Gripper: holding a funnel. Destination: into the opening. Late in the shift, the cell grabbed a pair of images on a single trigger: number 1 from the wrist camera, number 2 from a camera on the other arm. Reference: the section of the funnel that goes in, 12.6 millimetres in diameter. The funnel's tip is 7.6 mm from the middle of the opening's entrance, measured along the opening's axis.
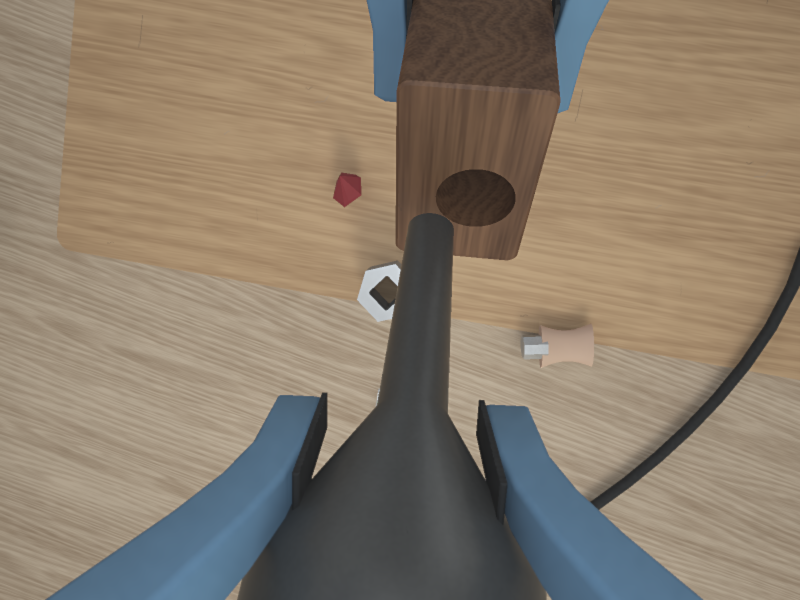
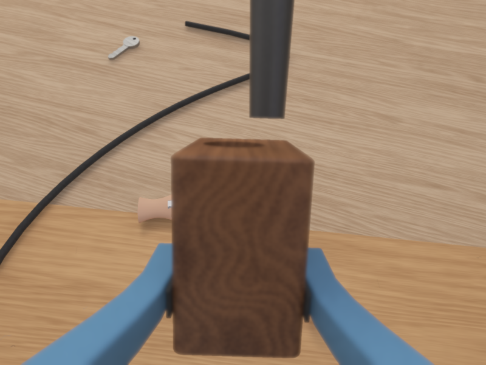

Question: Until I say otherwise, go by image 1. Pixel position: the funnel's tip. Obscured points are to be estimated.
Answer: (430, 229)
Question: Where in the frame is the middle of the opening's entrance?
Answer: (475, 199)
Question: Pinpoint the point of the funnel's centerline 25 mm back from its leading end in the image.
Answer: (420, 324)
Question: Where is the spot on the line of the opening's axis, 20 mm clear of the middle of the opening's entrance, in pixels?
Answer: (472, 270)
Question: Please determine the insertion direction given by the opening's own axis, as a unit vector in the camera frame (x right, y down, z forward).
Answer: [0.11, -0.81, 0.57]
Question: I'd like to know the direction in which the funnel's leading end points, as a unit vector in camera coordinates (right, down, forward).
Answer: [0.11, -0.81, 0.57]
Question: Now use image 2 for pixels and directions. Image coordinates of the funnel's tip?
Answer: (266, 118)
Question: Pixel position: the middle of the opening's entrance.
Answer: (234, 144)
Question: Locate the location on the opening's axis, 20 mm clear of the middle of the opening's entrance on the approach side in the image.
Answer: (236, 70)
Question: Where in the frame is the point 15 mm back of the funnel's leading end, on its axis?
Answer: (269, 63)
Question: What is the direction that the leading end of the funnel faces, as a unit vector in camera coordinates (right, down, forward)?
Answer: [-0.03, 0.98, 0.20]
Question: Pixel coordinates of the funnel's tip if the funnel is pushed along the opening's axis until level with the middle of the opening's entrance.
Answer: (265, 144)
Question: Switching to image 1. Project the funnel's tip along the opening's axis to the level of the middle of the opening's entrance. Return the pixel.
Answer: (433, 204)
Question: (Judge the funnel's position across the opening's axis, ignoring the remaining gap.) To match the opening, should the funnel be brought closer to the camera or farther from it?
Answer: Closer
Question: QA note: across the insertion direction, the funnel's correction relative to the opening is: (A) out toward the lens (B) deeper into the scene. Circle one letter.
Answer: A
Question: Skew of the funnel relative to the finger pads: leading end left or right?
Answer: Right
